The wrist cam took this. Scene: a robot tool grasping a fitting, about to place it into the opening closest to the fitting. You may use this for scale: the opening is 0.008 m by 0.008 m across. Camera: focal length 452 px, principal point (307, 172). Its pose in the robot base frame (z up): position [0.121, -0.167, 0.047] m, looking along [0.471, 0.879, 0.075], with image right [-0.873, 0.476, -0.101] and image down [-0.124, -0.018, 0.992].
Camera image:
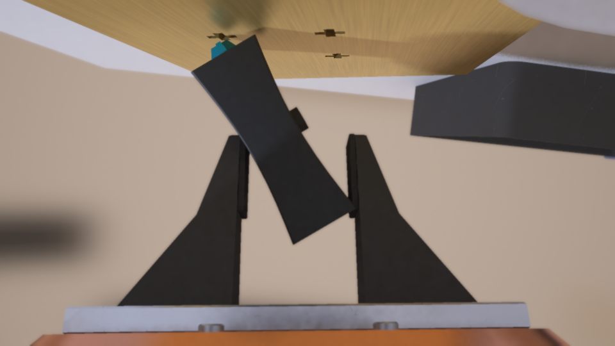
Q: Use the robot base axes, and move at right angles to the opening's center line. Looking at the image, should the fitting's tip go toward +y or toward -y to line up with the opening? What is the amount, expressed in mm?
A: +y, 1.6 mm
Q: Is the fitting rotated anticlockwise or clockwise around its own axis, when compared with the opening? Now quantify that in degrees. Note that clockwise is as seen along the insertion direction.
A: Clockwise, 9°
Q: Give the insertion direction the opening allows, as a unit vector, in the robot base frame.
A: [0.10, -0.04, -0.99]
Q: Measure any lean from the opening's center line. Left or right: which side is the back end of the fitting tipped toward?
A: Right
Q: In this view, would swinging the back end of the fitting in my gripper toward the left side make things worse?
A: No
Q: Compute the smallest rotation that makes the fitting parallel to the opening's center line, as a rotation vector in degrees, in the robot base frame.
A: [14, 27, 0]
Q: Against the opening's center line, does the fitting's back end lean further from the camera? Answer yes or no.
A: No
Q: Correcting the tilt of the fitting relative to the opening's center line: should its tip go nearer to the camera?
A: Yes
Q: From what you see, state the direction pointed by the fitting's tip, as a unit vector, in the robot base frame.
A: [0.53, -0.27, -0.81]
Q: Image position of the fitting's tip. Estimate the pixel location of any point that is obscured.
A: (219, 44)
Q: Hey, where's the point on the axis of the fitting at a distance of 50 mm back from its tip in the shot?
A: (313, 205)
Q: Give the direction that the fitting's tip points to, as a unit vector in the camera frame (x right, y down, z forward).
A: [-0.50, -0.86, -0.05]
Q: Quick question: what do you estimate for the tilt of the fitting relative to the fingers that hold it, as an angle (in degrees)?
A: 37°
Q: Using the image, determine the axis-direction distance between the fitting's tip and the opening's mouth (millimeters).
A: 2.4 mm
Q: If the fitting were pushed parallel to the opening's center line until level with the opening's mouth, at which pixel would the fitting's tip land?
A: (219, 35)
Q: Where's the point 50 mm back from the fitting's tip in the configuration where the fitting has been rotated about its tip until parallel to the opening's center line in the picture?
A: (222, 229)
